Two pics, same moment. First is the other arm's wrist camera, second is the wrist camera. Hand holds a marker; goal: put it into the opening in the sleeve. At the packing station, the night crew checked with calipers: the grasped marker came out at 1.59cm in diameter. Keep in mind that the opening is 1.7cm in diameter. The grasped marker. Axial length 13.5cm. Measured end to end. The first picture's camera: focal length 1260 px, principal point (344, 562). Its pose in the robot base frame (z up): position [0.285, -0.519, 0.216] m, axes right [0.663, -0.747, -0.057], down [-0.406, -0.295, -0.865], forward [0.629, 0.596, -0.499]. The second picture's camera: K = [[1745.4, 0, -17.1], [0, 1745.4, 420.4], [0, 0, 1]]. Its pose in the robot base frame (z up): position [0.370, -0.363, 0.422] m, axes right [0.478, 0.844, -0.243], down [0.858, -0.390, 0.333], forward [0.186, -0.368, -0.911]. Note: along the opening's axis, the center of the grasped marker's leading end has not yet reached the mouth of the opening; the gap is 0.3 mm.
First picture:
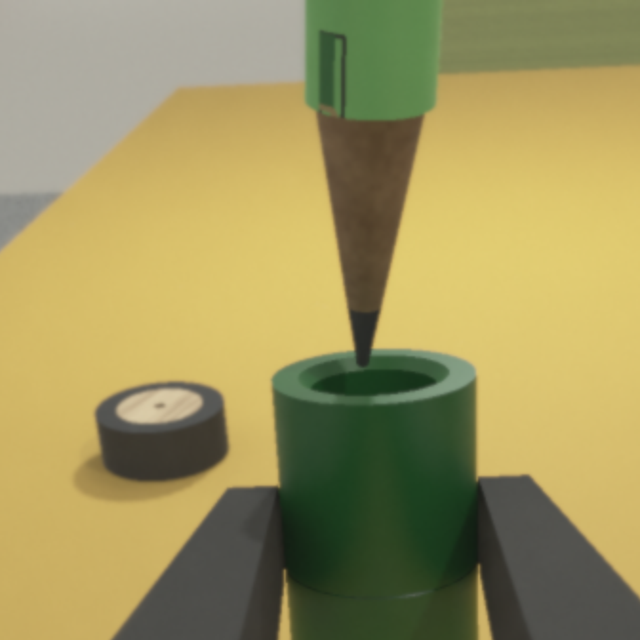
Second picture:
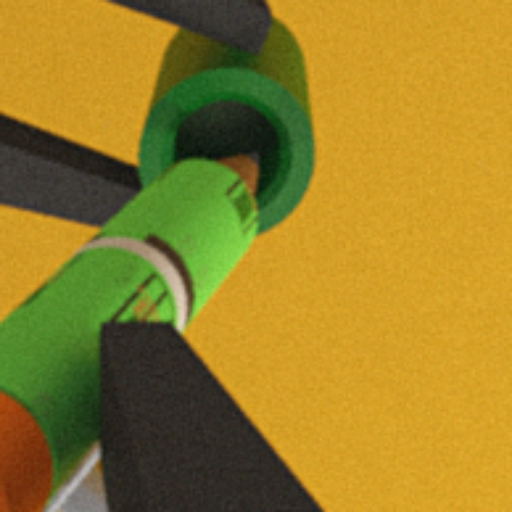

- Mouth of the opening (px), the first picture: (373, 374)
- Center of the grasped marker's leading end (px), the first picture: (362, 364)
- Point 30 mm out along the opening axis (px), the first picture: (363, 137)
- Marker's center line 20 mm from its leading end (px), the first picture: (366, 220)
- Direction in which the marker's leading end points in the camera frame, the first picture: [-0.02, 0.82, 0.58]
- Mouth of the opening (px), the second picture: (226, 156)
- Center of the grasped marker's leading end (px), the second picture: (254, 158)
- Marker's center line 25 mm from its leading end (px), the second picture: (216, 198)
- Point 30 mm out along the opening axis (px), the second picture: (222, 208)
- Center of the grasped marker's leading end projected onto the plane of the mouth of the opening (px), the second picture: (254, 157)
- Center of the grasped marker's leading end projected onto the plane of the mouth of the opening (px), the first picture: (362, 366)
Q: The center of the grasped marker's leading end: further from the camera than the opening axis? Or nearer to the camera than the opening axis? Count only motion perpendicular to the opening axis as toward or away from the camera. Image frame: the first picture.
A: Further
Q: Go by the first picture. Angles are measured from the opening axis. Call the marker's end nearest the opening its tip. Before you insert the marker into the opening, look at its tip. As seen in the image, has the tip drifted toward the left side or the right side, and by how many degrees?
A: The left side, 4 degrees
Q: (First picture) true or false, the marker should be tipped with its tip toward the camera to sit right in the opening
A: true
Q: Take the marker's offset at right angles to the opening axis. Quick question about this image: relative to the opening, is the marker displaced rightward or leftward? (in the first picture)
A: It's displaced leftward.
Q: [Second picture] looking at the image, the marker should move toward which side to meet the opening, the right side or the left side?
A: the left side
